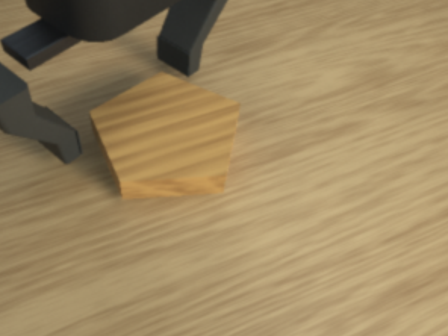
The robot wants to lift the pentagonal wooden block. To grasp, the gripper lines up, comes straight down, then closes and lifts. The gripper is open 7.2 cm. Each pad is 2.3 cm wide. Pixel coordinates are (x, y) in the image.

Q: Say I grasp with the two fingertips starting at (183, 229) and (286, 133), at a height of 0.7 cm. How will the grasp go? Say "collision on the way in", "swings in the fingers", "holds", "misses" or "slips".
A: slips
